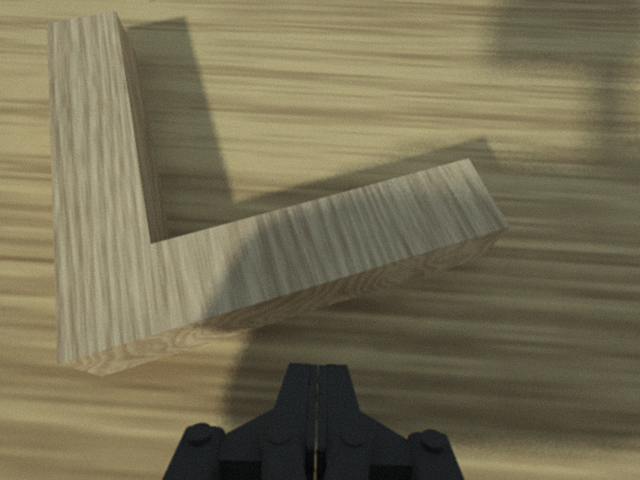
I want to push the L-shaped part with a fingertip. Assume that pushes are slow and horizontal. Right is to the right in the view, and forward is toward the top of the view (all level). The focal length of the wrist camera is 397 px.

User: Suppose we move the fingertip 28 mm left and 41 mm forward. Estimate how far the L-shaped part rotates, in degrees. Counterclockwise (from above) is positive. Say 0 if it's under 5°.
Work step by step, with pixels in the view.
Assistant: The push goes from (317, 387) to (226, 246).
In the view, it goes mostly up.
The center of mass is at (199, 201). Projected to the push's height, it's at (195, 193).
The push's line passes through the center of mass.
Pushing up, through the center of mass, slides it with almost no turn.
Answer: 0

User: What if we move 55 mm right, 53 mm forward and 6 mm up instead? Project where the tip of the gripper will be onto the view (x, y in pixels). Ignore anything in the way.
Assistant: (495, 201)

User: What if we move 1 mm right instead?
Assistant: (321, 387)

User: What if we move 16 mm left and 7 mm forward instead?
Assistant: (257, 360)

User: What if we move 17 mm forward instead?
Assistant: (317, 324)

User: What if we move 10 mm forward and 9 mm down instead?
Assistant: (317, 354)
